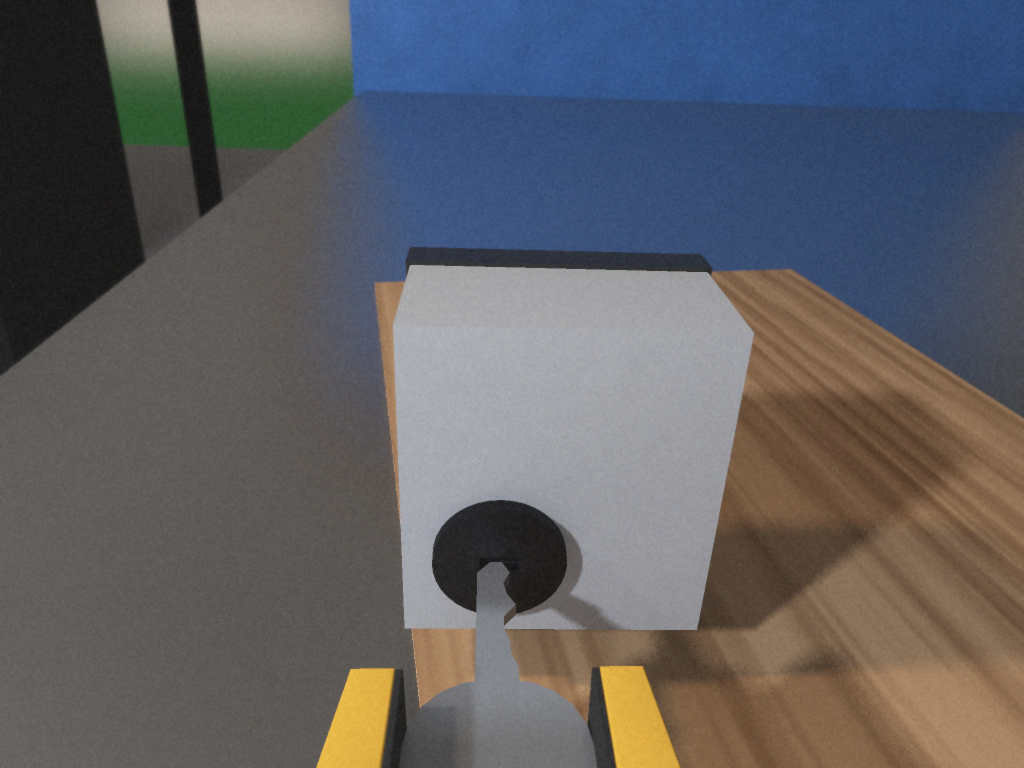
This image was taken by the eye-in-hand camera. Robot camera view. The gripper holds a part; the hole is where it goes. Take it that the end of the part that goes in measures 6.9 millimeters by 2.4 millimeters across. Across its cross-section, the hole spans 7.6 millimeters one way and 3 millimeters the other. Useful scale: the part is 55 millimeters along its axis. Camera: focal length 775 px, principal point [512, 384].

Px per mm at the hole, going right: 5.3
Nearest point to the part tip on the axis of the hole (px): [499, 565]
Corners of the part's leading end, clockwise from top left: [490, 561], [501, 561], [501, 571], [490, 571]
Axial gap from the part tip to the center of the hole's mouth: 0 mm
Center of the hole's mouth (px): [499, 564]
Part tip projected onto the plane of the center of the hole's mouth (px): [495, 566]
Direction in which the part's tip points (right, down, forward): [-0.03, -0.46, 0.89]
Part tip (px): [495, 566]
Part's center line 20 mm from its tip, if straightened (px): [496, 647]
